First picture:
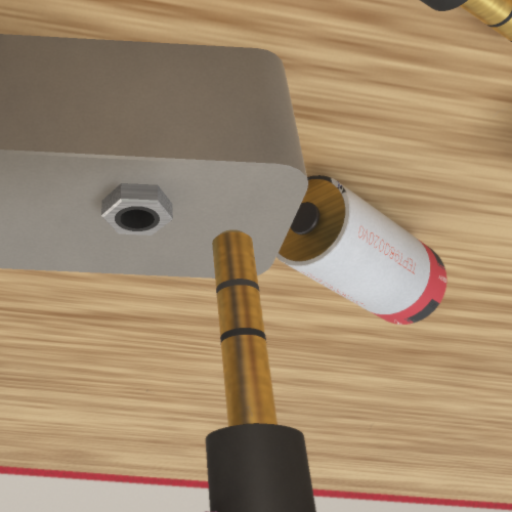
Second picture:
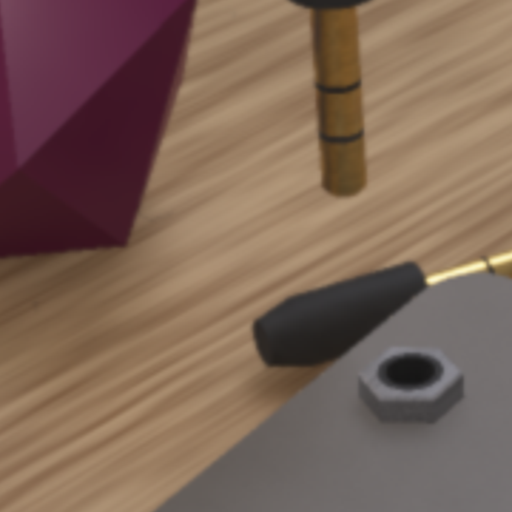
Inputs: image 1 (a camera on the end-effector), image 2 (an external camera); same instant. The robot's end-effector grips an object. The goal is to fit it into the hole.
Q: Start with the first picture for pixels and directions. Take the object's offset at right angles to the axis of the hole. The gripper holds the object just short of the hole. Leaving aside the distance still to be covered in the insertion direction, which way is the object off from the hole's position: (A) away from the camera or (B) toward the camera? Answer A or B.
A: B

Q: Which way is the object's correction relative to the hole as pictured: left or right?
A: Left

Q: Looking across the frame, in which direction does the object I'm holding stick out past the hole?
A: To the right.
